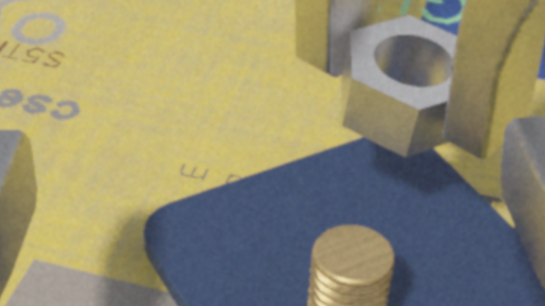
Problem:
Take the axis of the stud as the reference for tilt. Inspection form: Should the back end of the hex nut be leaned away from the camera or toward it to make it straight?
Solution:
The back end should be leaned 3° away from the camera.

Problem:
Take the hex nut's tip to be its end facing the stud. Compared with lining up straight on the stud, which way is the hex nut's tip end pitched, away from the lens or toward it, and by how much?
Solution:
Away from the lens, 3°

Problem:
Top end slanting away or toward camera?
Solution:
toward

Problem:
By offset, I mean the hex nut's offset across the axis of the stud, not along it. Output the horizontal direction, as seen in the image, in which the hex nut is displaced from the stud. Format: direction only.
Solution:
right

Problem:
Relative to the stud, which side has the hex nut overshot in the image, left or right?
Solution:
Right

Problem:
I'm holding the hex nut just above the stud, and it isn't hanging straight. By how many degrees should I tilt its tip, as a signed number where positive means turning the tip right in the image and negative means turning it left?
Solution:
5°

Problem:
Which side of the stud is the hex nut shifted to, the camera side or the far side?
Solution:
The far side, 27.6 mm.
